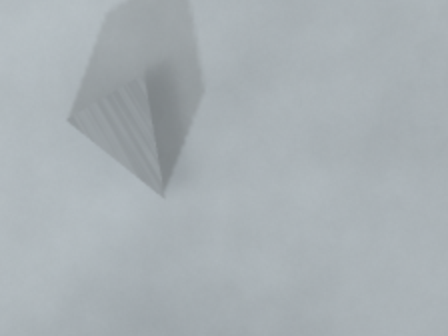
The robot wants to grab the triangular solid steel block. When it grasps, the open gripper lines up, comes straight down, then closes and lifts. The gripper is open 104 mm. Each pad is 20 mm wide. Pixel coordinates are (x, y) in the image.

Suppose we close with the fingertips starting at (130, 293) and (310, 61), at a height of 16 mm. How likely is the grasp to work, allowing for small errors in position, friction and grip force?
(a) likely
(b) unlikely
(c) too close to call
c
